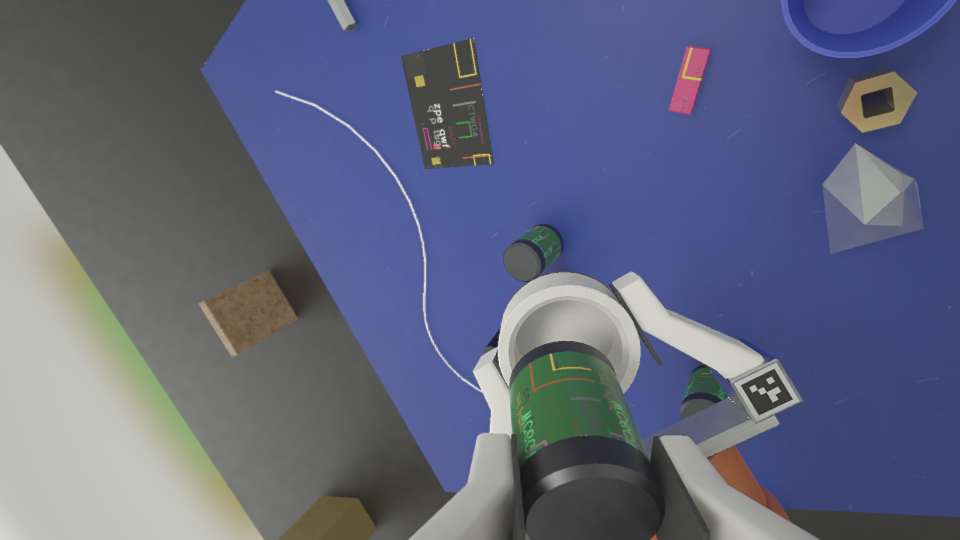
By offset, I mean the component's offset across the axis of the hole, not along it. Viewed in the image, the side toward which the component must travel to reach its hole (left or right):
Right
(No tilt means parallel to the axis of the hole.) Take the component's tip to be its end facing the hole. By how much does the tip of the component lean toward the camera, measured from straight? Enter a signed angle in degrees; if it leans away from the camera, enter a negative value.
15°
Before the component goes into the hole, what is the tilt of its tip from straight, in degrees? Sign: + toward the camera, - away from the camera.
+15°
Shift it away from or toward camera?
Toward
